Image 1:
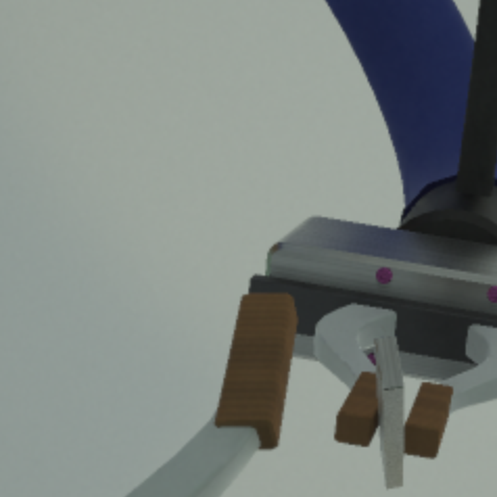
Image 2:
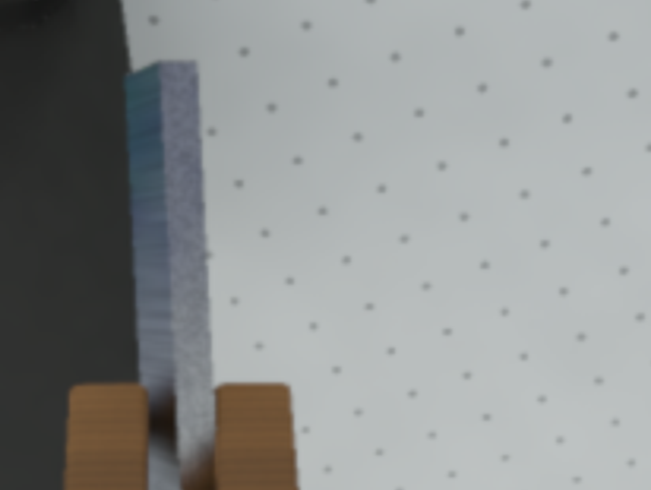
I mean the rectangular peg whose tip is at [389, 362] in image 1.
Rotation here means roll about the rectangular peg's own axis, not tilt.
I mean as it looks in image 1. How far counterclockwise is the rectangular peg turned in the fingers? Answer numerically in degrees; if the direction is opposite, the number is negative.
21
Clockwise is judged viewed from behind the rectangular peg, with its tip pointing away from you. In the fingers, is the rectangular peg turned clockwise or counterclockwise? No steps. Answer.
Clockwise
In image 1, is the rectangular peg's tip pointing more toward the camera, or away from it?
Toward
